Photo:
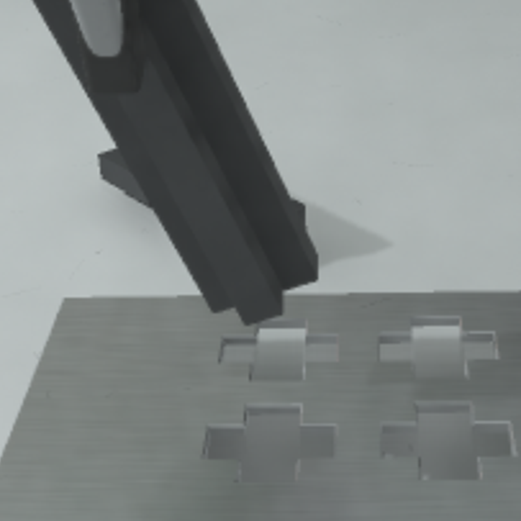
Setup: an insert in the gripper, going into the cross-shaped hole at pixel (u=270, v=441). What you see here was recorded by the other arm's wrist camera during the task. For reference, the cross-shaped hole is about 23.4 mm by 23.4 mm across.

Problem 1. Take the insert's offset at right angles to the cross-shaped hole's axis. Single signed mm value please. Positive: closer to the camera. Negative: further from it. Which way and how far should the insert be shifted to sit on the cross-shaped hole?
15
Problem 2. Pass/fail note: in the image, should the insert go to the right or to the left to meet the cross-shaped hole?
To the left
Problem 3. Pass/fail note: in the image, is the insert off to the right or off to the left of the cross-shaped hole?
Off to the right
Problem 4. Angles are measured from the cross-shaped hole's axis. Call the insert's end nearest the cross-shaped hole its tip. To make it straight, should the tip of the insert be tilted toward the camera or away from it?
The tip should be tilted 7° toward the camera.
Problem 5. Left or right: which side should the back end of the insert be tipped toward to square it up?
Right
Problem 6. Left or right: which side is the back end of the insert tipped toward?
Left
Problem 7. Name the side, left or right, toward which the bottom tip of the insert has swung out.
right
